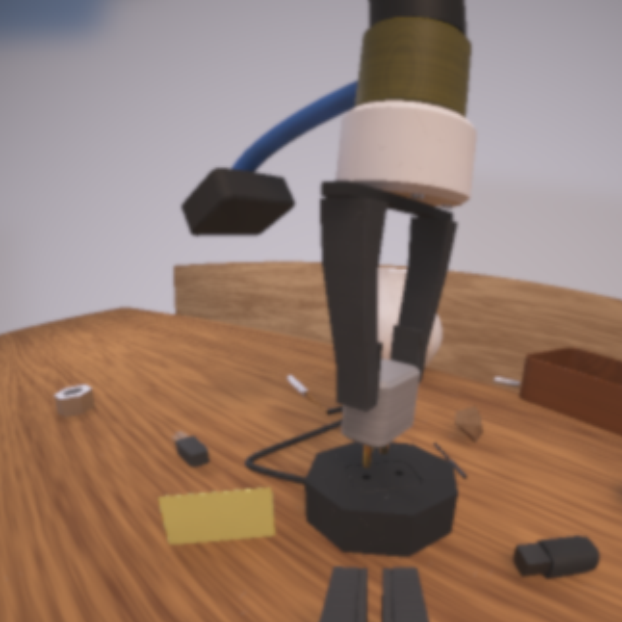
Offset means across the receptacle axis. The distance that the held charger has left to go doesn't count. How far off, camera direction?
5 mm too far from the camera.

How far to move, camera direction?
5 mm toward the camera.

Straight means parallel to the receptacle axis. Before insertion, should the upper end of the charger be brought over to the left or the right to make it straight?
left

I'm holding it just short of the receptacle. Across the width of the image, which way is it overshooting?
To the left.

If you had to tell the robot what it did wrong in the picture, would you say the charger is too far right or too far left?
I'd say it's too far left.

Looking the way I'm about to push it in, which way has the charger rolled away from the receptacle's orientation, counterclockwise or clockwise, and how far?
Counterclockwise, 41°.

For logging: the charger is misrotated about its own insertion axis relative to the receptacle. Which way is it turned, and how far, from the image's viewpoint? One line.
counterclockwise 41 degrees

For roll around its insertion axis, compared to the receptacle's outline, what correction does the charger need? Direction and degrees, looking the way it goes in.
Clockwise 41°
